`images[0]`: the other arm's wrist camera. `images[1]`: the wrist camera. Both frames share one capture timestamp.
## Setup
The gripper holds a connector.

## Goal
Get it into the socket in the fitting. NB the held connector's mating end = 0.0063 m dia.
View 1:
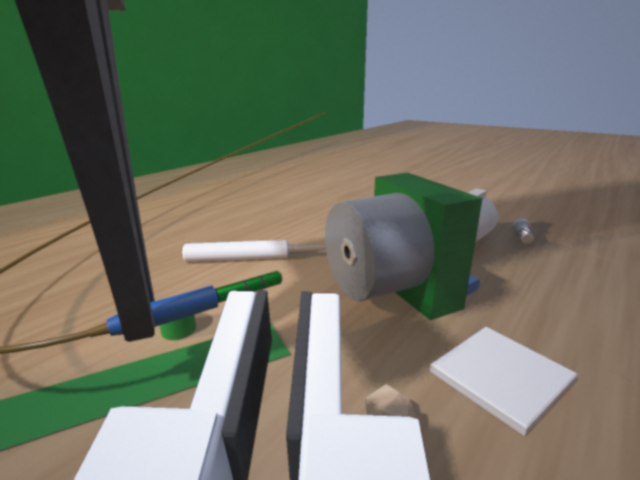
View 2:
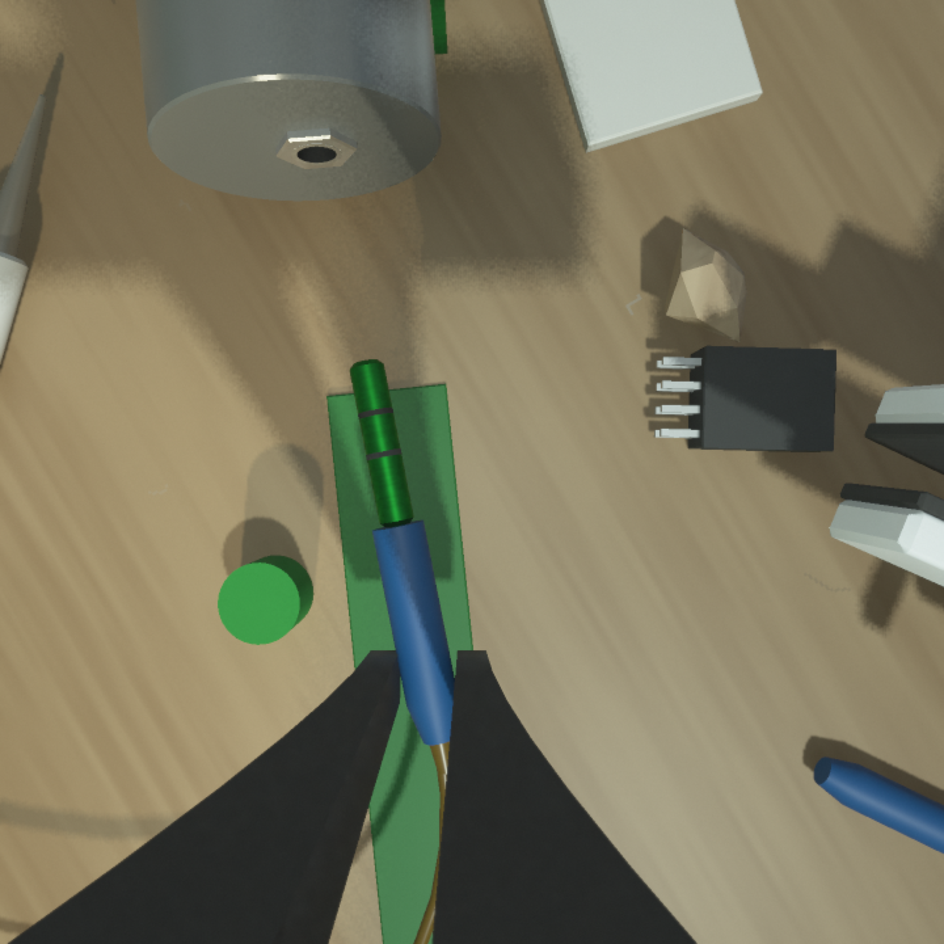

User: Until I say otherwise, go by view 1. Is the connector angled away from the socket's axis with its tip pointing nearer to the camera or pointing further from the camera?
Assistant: Further
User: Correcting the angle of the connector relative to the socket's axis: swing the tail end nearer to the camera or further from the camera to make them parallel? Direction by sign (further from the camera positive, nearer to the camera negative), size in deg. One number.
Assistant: +5
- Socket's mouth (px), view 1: [347, 252]
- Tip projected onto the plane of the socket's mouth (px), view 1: [352, 260]
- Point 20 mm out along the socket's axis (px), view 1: [310, 260]
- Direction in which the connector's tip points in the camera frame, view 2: [-0.19, -0.98, -0.01]
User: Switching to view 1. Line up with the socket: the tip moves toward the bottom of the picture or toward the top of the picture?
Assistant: Up
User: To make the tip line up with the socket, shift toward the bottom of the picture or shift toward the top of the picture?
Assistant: Up
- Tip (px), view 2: [365, 362]
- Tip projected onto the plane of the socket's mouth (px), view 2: [348, 156]
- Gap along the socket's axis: 37.0 mm
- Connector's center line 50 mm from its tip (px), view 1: [163, 311]
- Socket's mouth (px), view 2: [316, 154]
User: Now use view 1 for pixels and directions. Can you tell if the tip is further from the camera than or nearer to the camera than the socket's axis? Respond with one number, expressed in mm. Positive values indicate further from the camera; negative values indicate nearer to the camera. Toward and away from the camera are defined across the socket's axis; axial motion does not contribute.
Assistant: -3.5
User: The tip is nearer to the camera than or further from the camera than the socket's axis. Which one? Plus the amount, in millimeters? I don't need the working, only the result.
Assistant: Nearer, 3.5 mm
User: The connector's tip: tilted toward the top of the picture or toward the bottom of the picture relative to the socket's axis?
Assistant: Up
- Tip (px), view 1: [280, 276]
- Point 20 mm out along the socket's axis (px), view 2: [326, 267]
